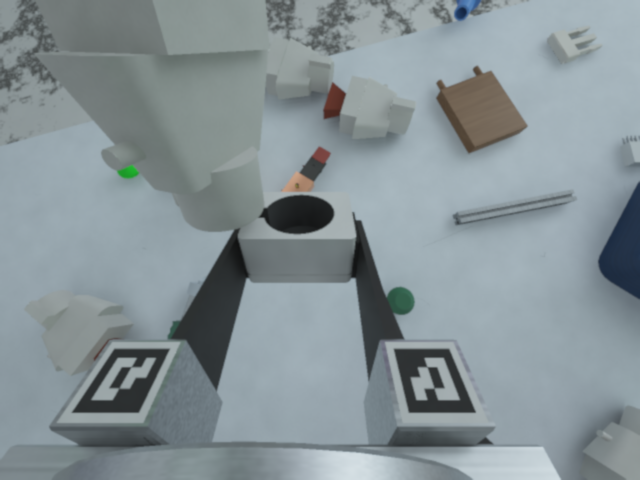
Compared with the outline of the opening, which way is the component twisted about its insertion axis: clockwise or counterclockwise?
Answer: It's twisted clockwise.
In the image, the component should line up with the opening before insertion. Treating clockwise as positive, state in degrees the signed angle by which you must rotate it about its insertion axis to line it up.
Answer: -17°
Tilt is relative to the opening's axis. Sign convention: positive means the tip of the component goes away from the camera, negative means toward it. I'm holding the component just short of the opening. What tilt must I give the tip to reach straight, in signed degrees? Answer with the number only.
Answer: 2
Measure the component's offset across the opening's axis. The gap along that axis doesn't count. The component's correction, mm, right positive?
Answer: 26.8 mm
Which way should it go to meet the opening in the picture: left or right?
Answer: Right
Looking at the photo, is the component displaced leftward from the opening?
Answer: Yes
